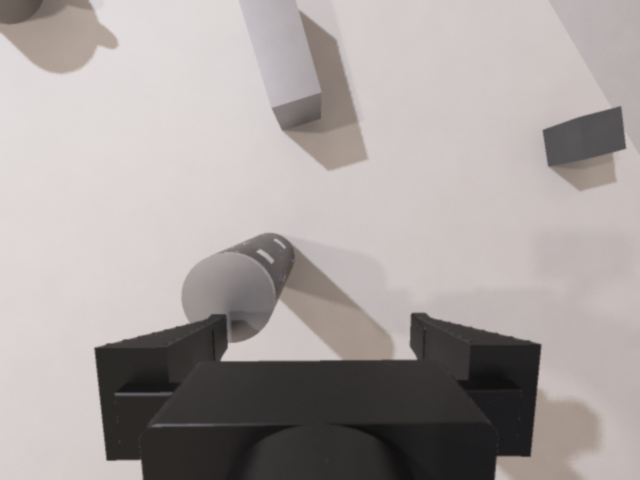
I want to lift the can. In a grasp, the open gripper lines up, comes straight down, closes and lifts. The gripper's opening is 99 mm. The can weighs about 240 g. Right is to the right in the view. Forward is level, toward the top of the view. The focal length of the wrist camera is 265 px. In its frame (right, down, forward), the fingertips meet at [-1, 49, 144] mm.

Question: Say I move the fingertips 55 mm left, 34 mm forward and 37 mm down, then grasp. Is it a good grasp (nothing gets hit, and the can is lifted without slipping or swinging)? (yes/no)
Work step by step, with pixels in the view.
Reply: Open fingertips: [161, 257] and [310, 257]
Their height above the table: 106 mm
Way in: clear.
The fingers overlap it by 28 mm from their tips.
Width at the pads: 50 mm
Once gripped, the pads press on it about 5° from head-on.
Weight: about 240 g
Center of mass: [255, 271], 20 mm horizontally from the middle of where it's gripped
The pads can hold that.
Answer: yes

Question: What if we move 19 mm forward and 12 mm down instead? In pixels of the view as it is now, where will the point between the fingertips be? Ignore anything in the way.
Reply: [318, 290]

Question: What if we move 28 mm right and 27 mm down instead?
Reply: [362, 311]
